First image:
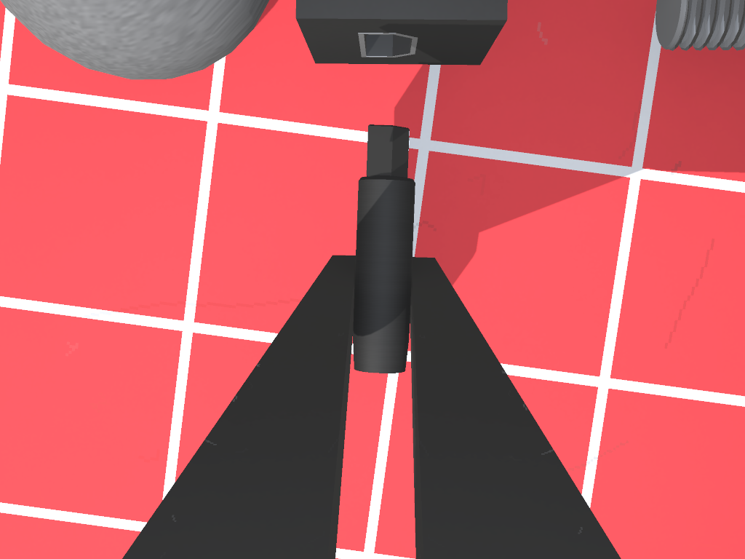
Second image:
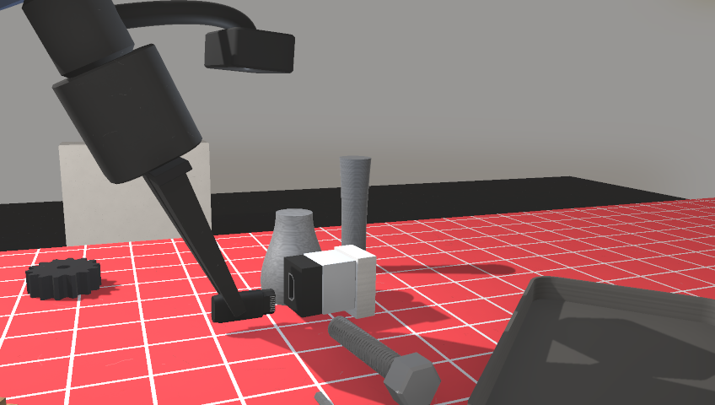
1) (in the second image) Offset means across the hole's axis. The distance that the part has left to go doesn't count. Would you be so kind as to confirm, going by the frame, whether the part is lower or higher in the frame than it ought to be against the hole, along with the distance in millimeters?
Lower, 7.9 mm

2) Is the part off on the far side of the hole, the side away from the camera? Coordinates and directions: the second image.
Yes

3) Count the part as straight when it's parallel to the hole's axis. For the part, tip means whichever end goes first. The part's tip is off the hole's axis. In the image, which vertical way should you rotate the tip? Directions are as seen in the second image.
Up

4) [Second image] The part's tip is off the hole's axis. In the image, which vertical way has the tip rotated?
Down

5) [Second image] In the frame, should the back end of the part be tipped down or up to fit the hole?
down
